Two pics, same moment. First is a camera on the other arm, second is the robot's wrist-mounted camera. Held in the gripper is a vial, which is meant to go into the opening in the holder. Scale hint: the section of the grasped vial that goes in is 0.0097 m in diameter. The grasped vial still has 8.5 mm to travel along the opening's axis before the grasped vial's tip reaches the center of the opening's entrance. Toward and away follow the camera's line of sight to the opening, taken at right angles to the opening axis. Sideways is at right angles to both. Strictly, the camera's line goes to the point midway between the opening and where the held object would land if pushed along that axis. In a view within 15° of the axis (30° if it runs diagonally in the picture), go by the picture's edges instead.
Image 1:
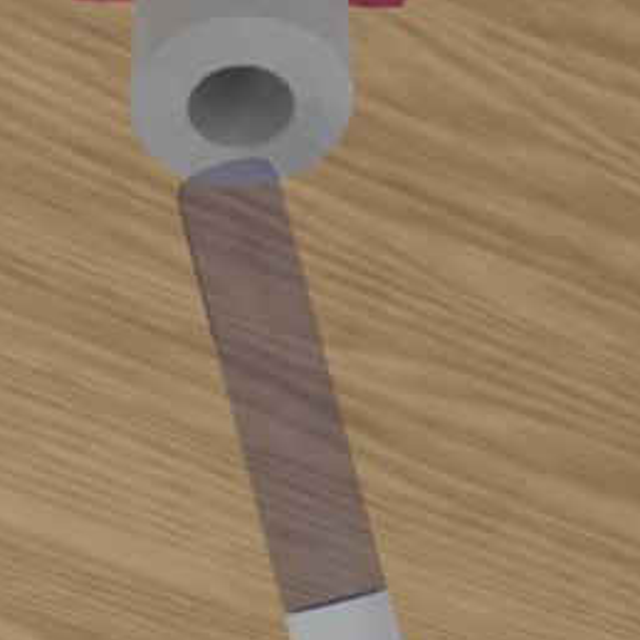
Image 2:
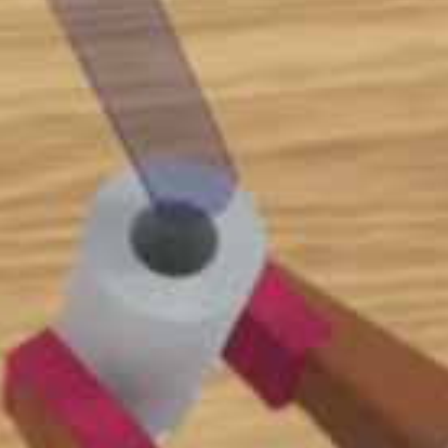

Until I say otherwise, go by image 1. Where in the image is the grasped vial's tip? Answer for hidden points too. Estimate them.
(224, 177)

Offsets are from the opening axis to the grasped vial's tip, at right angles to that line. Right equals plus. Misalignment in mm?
-1.6 mm

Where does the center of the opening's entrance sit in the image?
(240, 108)

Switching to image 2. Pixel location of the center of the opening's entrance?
(174, 238)

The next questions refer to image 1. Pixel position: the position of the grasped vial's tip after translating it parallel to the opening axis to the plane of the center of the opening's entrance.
(224, 111)

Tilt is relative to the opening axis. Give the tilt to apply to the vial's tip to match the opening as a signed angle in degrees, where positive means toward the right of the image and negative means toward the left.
+14.6°

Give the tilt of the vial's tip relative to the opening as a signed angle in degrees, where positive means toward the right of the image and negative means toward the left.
-14.6°

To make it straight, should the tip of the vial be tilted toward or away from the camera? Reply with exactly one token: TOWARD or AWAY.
AWAY

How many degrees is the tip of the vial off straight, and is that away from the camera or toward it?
25.8°, toward the camera

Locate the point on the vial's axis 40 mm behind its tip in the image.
(332, 589)

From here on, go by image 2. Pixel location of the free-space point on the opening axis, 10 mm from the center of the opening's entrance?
(190, 195)

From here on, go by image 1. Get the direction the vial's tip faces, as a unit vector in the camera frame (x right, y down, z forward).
[-0.25, -0.97, 0.05]

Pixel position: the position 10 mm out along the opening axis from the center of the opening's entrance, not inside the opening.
(241, 186)

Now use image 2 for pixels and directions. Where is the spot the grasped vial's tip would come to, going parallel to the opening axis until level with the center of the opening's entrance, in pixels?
(182, 228)

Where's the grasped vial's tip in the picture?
(197, 192)

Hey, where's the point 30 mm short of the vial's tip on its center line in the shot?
(109, 11)
